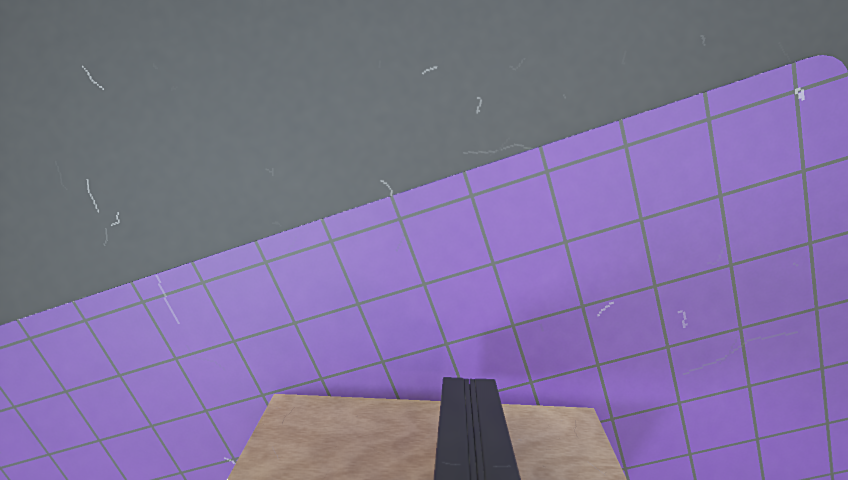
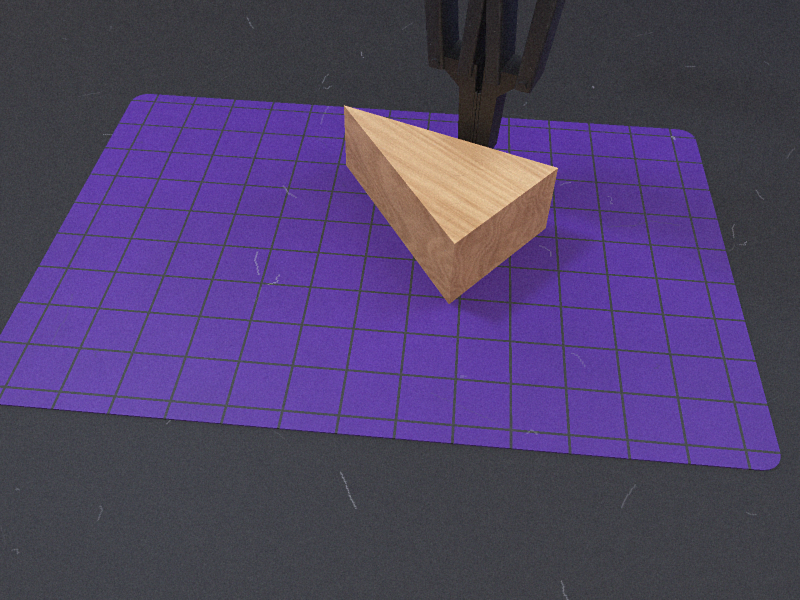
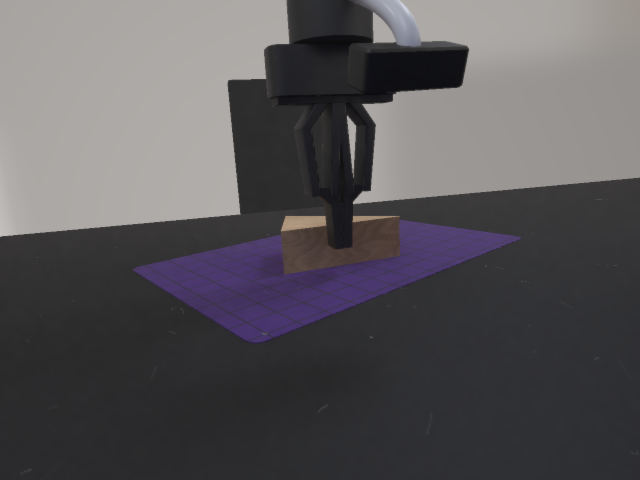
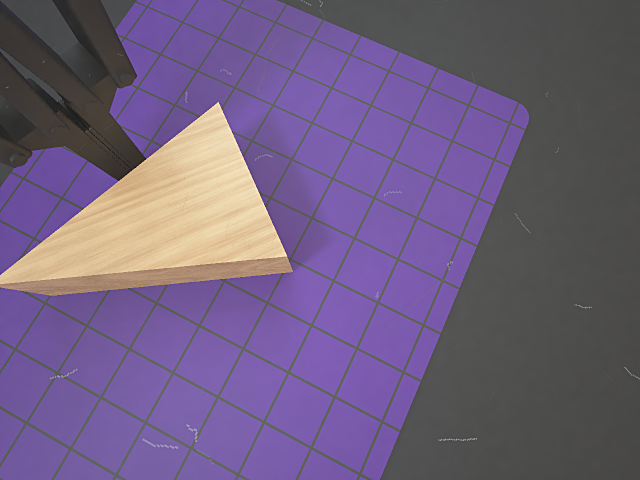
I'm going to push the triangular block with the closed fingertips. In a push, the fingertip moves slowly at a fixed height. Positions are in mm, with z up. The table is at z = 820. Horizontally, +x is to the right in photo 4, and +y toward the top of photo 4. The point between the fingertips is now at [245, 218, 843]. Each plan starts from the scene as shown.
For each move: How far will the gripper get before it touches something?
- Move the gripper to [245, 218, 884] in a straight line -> All the way
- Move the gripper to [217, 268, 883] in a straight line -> All the way
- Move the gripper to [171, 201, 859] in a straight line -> All the way
